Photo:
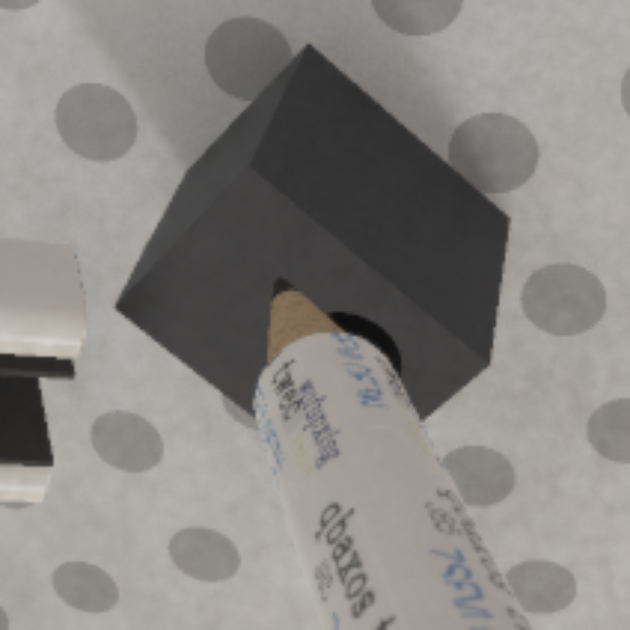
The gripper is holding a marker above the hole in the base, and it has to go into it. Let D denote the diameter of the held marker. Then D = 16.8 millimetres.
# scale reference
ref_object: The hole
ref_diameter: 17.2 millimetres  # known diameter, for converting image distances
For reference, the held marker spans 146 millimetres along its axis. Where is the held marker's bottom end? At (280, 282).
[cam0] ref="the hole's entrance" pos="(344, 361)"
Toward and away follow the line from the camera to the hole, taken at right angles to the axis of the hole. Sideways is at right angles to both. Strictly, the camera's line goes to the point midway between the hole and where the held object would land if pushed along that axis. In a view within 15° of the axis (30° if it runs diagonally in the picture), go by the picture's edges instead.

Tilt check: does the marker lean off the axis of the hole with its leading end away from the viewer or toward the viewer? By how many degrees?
away, 16°
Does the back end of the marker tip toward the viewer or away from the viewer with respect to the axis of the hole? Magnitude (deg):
toward, 16°
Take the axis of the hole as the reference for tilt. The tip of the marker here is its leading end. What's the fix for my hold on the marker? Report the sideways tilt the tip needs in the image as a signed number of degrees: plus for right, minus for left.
16°
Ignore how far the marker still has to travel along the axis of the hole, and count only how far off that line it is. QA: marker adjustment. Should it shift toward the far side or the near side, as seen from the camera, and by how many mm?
Far side, 17 mm
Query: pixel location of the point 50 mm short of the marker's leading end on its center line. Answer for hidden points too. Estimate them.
(346, 448)
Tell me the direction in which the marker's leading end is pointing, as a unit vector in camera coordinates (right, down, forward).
[-0.33, -0.32, 0.89]
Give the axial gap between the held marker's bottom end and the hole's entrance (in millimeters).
11 mm
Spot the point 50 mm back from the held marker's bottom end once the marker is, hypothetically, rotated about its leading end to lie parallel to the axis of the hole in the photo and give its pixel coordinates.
(193, 521)
